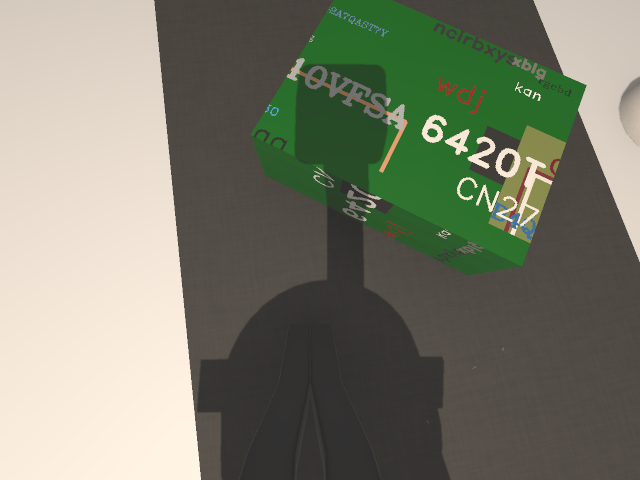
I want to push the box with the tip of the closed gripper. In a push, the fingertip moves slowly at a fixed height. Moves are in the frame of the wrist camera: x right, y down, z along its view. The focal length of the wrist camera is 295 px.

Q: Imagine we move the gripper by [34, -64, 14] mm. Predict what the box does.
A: It slides along with almost no turn.

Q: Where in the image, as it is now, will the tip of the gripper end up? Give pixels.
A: [381, 192]
